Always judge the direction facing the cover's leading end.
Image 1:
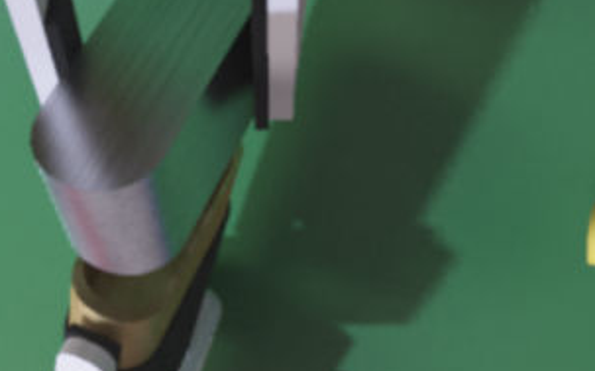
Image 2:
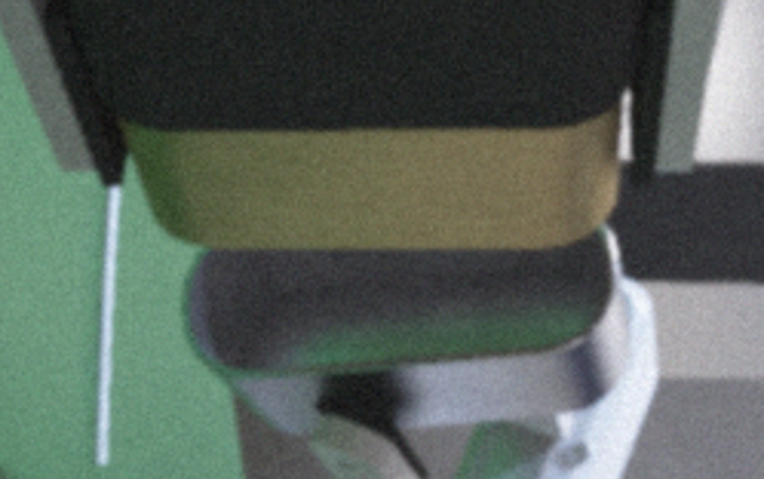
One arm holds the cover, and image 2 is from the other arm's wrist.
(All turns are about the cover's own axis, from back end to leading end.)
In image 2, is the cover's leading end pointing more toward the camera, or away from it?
toward
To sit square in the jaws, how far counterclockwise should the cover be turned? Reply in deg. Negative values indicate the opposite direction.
-25
